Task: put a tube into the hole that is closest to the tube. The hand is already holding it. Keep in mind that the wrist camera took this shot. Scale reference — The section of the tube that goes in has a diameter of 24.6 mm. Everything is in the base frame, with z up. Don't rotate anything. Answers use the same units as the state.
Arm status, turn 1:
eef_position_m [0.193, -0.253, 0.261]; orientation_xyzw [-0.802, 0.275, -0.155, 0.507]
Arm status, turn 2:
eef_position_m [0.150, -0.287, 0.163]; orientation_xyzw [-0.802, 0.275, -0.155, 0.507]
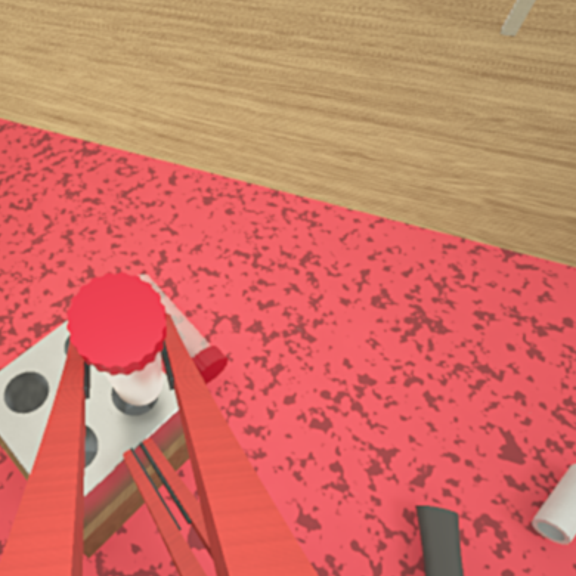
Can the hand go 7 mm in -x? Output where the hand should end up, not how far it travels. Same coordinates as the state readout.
[0.143, -0.287, 0.163]

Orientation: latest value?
[-0.802, 0.275, -0.155, 0.507]
